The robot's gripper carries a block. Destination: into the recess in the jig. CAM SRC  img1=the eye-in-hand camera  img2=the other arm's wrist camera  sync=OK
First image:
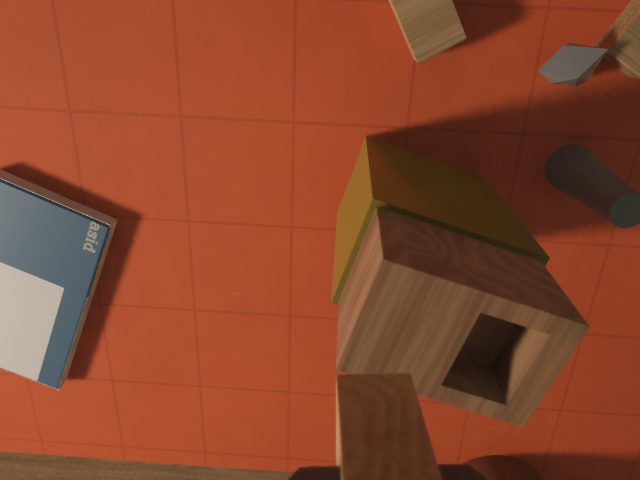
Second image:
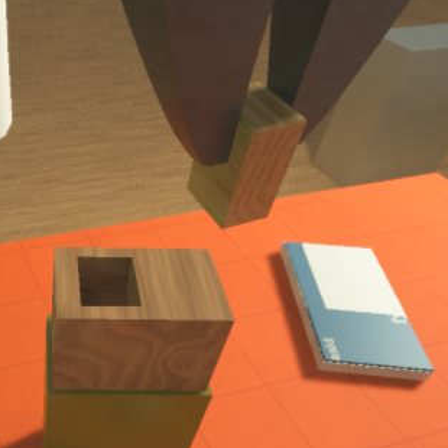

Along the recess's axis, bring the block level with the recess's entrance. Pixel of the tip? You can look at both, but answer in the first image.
[368, 339]
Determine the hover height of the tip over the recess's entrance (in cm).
2.58
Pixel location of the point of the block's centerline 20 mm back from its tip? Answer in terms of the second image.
[245, 142]
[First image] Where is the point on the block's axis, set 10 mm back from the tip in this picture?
[377, 448]
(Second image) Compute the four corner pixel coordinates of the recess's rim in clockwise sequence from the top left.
[77, 256], [132, 257], [141, 306], [80, 306]
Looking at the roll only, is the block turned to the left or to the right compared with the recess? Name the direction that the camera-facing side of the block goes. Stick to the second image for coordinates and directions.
Right
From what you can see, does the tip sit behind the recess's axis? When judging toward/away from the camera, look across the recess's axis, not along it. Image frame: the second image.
Yes
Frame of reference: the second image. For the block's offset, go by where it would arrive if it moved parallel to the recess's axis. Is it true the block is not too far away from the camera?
No
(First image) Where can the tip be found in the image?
[371, 413]
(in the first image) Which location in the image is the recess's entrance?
[494, 360]
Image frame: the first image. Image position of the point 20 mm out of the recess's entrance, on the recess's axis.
[517, 418]
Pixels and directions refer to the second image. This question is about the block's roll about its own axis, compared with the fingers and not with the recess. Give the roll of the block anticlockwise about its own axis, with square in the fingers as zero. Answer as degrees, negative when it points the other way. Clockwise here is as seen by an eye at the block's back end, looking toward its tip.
0.0
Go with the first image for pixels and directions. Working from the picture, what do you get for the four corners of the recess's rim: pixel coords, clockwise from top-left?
[480, 312], [550, 334], [506, 405], [440, 385]
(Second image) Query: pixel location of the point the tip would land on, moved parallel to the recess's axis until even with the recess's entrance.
[203, 271]
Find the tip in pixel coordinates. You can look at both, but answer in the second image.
[225, 203]
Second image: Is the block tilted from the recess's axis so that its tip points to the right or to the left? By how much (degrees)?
0.4° right
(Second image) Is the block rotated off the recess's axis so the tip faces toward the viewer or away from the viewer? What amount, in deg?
5.6° away
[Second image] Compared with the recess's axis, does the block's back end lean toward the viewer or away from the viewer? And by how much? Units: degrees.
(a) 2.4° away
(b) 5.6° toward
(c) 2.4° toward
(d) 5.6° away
b
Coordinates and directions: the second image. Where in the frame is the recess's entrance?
[107, 280]
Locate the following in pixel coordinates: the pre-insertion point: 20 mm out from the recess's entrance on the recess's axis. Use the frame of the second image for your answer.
[115, 229]
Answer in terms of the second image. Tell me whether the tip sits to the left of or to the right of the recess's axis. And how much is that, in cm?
2.89 cm right
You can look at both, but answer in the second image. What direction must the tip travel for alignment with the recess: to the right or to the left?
Left
